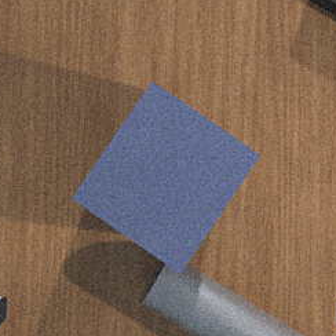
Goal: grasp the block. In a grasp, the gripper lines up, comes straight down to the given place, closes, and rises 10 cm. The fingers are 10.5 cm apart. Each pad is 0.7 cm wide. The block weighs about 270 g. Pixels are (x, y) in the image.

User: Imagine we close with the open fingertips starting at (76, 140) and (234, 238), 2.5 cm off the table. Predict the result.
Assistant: It's held firmly, and lifts cleanly.
